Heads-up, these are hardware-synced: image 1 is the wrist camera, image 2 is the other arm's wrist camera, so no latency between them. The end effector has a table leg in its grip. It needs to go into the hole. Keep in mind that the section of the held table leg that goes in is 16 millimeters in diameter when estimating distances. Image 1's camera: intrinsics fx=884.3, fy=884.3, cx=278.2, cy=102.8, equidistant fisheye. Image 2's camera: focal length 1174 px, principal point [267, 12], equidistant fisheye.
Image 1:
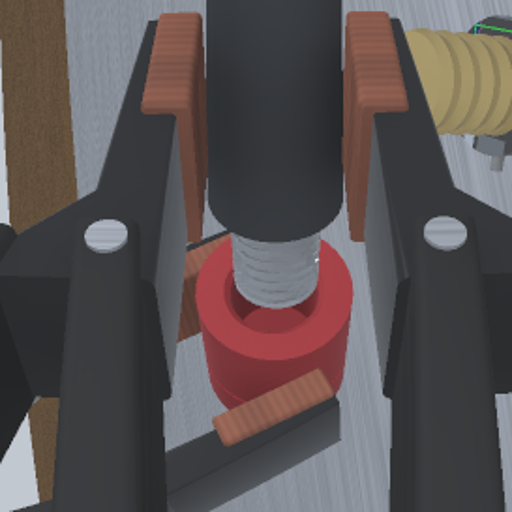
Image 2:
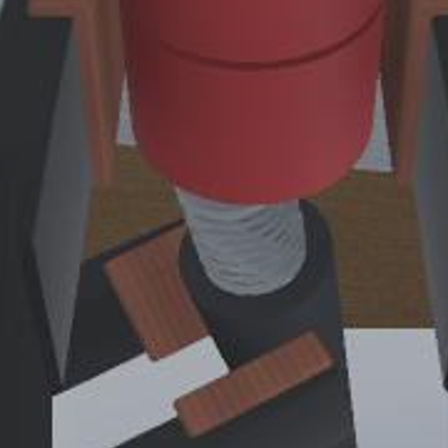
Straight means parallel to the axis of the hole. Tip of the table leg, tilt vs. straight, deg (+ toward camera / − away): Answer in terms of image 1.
10.6°
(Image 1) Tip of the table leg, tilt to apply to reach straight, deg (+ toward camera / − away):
-10.6°
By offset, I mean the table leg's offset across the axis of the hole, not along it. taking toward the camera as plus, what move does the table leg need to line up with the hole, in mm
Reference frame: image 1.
-3.2 mm
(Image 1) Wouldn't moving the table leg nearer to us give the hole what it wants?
No
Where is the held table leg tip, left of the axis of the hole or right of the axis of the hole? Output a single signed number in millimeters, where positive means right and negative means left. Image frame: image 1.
+0.4
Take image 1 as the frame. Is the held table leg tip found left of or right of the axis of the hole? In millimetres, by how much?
Right, 0.4 mm
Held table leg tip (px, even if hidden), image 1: [276, 278]
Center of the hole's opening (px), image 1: [274, 289]
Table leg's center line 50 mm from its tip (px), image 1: [274, 49]
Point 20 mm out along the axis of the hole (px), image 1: [272, 231]
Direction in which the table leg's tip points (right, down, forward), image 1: [0.00, 0.81, 0.59]
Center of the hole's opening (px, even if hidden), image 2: [252, 112]
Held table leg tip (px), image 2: [229, 167]
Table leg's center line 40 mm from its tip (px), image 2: [274, 314]
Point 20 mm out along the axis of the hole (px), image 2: [252, 213]
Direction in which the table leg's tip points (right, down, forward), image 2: [-0.15, -0.69, -0.71]
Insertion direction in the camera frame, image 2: [0.01, -0.76, -0.65]
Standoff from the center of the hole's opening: 9.3 mm
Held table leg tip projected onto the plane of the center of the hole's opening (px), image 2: [227, 118]
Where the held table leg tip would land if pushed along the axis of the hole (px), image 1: [276, 303]
